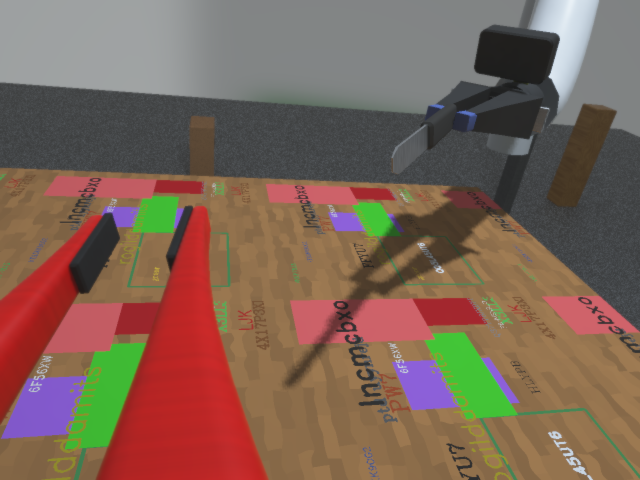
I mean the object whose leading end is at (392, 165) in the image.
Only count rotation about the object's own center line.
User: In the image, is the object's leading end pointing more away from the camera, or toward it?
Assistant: toward

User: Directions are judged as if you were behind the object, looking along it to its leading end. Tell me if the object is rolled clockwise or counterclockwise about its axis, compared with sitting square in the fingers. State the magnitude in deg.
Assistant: clockwise, 12°

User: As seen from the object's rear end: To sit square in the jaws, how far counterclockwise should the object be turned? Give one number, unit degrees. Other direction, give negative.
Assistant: +12
